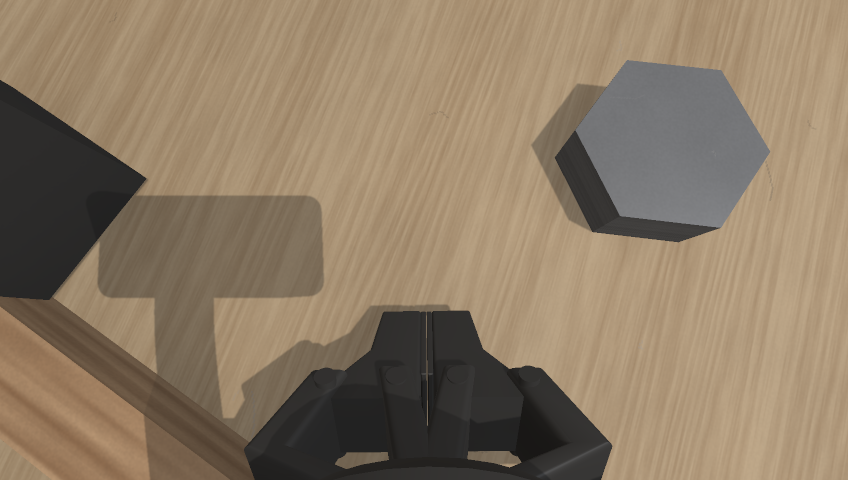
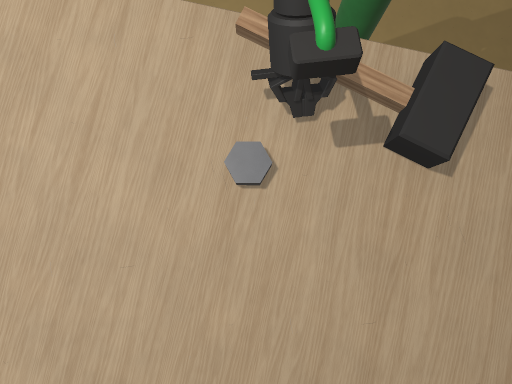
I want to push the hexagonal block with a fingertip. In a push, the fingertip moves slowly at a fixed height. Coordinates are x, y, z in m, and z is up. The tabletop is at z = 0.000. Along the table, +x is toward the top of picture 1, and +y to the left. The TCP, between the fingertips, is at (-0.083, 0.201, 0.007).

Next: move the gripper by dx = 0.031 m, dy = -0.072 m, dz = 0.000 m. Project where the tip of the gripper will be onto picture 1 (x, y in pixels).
(685, 223)

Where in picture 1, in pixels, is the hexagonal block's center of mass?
(653, 154)

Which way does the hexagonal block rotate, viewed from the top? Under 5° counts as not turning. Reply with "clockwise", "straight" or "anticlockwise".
anticlockwise

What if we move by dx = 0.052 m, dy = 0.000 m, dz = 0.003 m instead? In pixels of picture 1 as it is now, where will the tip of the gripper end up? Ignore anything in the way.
(426, 148)
